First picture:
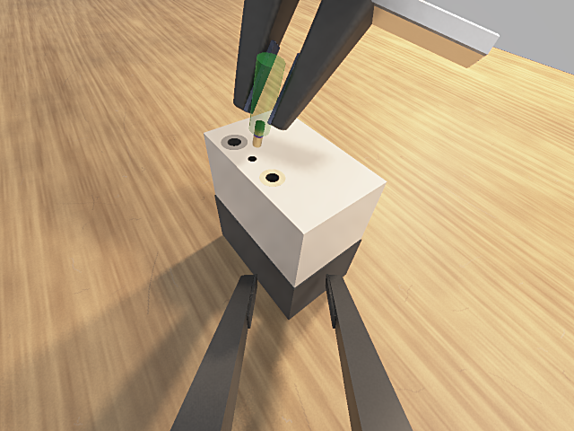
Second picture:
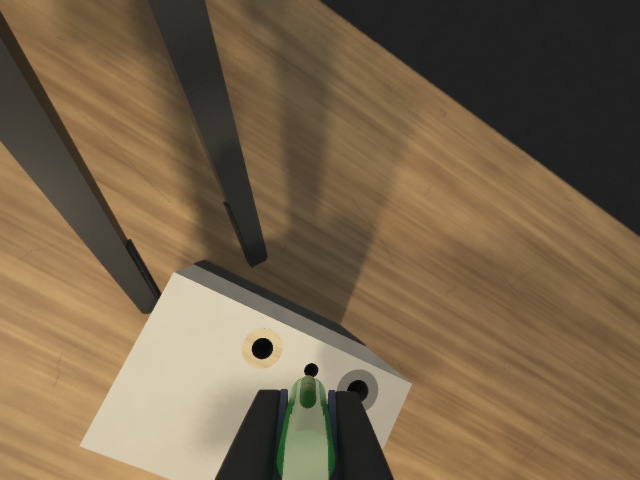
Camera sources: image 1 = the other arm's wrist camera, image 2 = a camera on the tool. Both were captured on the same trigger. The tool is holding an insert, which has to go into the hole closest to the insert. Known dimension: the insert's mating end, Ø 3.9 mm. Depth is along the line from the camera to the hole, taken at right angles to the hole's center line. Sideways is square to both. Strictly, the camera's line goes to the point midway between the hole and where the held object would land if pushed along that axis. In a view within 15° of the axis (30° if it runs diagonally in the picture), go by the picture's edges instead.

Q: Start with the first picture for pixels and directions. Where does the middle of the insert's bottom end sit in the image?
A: [256, 144]

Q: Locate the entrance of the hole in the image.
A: [252, 158]

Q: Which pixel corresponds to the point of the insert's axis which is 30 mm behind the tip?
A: [268, 77]

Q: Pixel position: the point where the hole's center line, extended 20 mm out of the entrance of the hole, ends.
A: [250, 118]

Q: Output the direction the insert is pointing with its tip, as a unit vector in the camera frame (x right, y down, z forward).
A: [-0.23, 0.57, 0.78]

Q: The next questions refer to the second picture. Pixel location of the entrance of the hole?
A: [311, 370]

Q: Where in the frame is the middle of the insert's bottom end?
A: [308, 382]

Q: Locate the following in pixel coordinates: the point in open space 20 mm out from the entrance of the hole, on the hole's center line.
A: [327, 399]

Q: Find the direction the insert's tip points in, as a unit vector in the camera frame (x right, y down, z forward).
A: [-0.02, 0.04, 1.00]

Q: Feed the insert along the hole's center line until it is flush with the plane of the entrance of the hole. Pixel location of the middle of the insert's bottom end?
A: [303, 372]

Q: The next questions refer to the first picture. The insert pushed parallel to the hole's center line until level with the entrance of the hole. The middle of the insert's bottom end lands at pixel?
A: [257, 160]

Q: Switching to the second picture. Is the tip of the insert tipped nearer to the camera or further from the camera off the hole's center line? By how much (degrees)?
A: further, 5.8 deg

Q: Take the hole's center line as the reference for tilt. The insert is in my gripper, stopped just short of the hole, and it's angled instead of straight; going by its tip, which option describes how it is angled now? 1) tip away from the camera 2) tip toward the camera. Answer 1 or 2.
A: 1

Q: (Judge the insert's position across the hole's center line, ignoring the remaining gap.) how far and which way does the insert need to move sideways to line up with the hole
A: 2 mm right

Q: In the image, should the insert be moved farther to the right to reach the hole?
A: Yes

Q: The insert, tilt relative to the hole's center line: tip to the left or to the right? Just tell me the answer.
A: right

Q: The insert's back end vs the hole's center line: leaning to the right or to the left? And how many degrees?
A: left, 9.1 deg

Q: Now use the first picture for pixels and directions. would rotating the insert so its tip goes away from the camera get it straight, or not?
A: no
